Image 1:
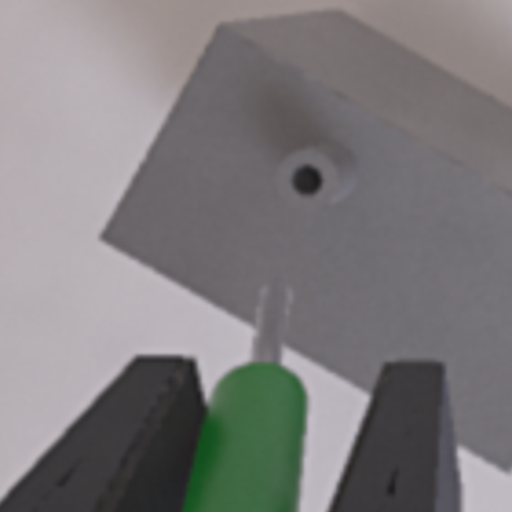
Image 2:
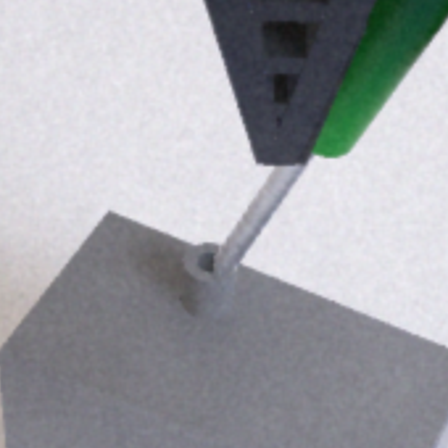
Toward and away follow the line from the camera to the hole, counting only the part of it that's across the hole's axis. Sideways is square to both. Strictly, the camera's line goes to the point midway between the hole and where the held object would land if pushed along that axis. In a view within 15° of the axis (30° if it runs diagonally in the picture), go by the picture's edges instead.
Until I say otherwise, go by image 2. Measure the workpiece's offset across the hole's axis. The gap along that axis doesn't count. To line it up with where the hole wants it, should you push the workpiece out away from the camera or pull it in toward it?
Push out
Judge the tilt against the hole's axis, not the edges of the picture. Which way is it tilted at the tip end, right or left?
left
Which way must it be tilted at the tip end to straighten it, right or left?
right
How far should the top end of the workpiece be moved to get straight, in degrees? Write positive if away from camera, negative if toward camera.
+7.3°
